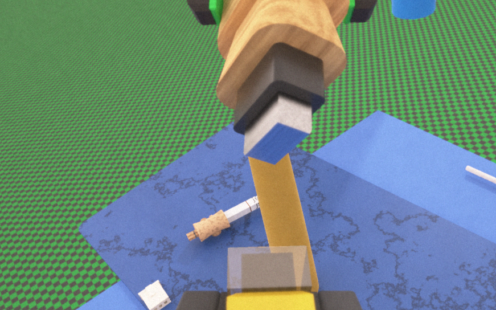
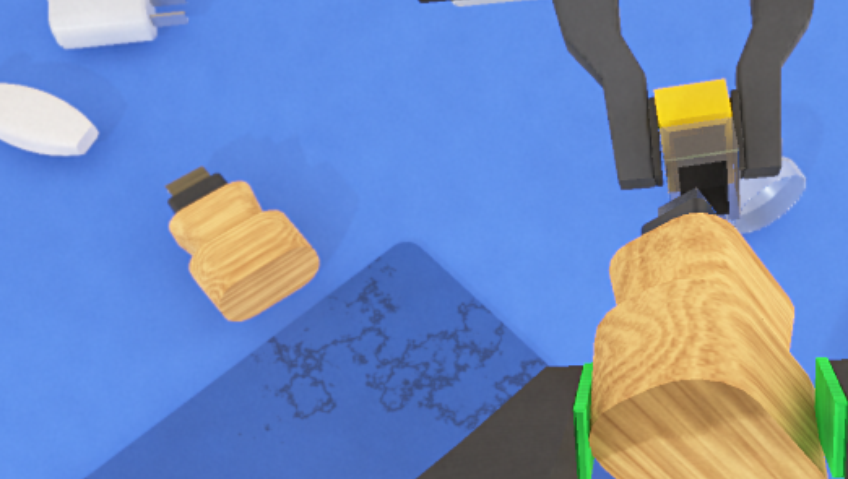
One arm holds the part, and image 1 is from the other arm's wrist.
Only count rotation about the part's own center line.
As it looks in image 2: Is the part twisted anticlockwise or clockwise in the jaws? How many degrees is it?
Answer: Anticlockwise, 32°
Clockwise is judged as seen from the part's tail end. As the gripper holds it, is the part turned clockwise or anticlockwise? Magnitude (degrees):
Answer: Anticlockwise, 32°
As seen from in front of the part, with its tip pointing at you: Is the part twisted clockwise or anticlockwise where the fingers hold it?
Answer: Clockwise
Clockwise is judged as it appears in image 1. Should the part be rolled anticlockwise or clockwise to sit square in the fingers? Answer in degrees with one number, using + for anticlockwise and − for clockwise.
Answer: 32
